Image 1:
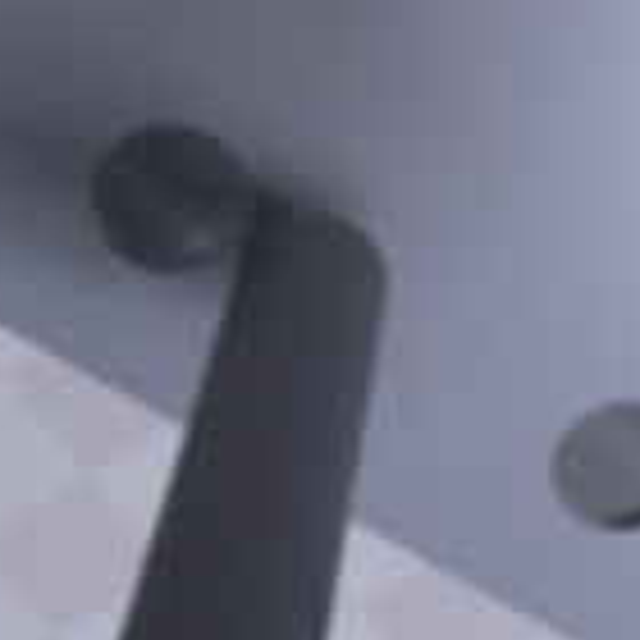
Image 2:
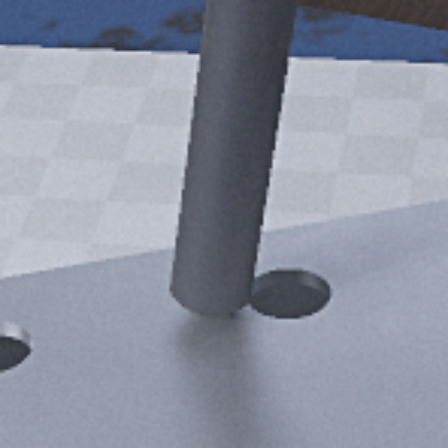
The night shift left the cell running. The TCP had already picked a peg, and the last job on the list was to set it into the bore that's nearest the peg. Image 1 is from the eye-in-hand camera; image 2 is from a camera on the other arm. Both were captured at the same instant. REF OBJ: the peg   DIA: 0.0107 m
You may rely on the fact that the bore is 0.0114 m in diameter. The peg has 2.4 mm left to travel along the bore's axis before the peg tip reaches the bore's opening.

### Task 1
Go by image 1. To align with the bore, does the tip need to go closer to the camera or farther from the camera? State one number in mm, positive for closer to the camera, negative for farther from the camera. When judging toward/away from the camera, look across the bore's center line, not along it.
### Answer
5.5

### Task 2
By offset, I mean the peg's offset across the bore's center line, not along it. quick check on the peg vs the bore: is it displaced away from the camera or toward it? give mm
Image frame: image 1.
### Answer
away from the camera, 5.5 mm

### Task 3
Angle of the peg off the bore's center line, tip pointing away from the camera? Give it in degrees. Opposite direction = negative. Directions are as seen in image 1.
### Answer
4

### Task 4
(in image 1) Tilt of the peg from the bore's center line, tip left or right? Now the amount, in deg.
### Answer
8° right

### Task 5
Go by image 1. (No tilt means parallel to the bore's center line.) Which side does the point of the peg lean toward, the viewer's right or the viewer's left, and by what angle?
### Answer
The viewer's right, 8°

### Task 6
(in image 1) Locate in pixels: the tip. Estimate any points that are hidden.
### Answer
x=313, y=278

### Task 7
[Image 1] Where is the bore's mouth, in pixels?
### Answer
x=170, y=200

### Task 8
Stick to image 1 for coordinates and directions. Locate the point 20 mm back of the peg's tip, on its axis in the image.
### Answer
x=283, y=401

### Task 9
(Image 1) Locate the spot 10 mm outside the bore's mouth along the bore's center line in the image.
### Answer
x=169, y=263

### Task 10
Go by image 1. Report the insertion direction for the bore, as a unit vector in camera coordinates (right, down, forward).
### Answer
[0.00, -0.56, 0.83]

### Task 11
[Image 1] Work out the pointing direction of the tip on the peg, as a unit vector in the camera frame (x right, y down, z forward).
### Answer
[0.15, -0.50, 0.85]

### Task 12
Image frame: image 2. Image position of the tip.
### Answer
x=209, y=299

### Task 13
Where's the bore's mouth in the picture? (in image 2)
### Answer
x=288, y=293

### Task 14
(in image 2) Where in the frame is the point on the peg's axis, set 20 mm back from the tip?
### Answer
x=228, y=165

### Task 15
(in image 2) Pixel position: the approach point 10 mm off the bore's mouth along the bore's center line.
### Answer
x=288, y=231

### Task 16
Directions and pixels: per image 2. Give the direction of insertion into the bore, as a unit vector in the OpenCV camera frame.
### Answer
[0.08, 0.74, 0.66]

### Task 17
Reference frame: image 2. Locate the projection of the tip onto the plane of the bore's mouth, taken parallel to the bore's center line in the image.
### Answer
x=209, y=313

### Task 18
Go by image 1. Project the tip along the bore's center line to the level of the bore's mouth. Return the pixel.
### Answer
x=312, y=263

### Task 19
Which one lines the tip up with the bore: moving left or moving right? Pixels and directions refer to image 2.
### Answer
right
